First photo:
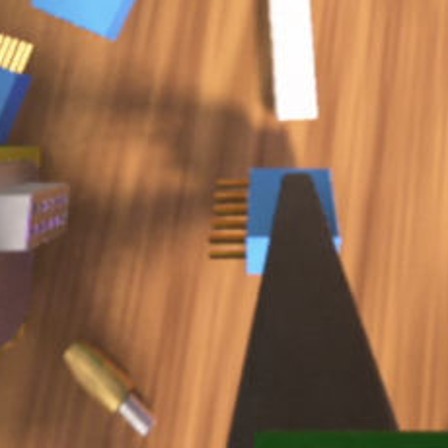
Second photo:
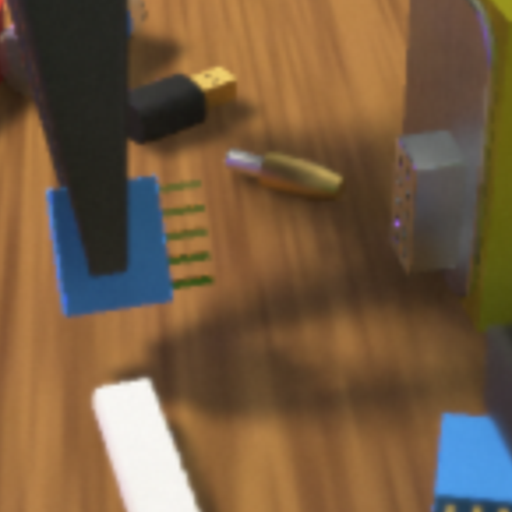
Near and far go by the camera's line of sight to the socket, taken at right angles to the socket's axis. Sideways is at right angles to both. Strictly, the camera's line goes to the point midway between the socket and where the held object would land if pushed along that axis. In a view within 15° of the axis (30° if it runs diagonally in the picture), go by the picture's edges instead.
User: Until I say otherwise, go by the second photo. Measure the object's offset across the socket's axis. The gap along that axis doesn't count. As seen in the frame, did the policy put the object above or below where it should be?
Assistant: Above
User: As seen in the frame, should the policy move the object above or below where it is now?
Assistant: Below
